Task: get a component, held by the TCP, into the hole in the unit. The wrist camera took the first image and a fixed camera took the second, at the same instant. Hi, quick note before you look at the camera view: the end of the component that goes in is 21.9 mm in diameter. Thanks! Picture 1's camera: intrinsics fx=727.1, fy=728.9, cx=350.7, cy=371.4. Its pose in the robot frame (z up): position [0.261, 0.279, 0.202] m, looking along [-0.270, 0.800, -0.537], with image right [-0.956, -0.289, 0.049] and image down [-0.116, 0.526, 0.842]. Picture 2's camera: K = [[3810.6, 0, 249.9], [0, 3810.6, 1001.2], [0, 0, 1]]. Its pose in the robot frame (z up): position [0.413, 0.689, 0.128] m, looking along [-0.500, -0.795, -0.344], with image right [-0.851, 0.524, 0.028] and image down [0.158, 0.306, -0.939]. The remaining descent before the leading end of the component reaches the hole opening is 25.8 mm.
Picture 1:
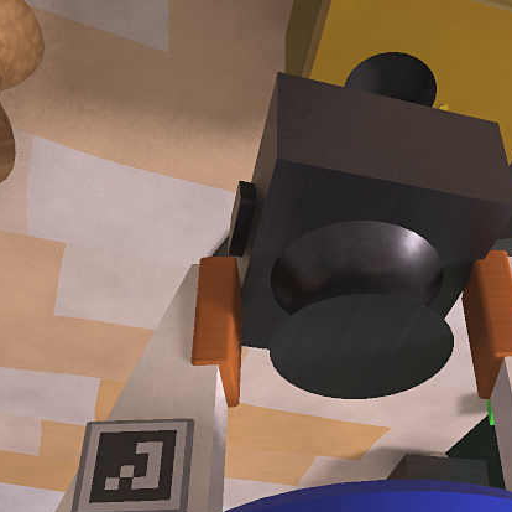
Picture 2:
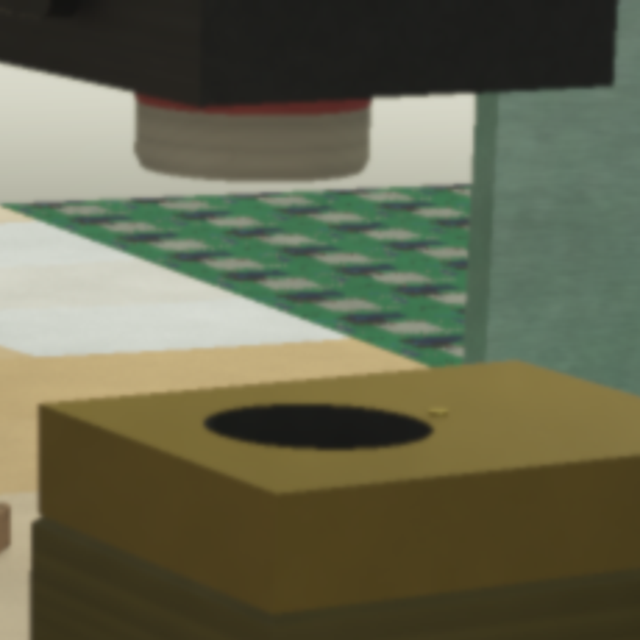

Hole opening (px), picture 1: (389, 94)
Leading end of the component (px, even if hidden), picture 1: (349, 171)
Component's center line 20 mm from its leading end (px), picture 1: (354, 238)
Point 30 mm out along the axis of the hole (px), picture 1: (400, 182)
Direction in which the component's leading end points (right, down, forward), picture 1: [-0.05, -0.84, 0.54]
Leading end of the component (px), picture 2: (251, 167)
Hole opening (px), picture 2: (318, 426)
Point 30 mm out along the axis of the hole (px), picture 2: (329, 112)
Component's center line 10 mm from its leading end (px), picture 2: (254, 57)
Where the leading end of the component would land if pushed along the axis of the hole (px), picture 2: (244, 441)
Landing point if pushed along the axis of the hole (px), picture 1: (344, 96)

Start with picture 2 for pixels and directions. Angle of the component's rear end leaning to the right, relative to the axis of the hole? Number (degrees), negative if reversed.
0

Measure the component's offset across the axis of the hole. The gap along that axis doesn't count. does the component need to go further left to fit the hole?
no

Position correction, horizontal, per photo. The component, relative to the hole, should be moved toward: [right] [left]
Right

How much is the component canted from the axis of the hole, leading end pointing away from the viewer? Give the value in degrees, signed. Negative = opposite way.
0

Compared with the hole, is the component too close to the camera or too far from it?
Too close

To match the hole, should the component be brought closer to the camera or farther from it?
Farther

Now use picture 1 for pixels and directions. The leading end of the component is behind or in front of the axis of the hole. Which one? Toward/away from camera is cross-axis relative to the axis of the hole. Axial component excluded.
In front

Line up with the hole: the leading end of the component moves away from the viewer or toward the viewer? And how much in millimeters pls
1.1 mm away
